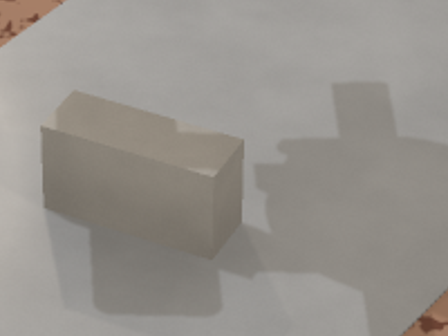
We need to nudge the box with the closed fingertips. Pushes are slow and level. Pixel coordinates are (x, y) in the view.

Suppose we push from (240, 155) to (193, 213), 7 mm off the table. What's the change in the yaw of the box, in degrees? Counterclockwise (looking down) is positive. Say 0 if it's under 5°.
-45
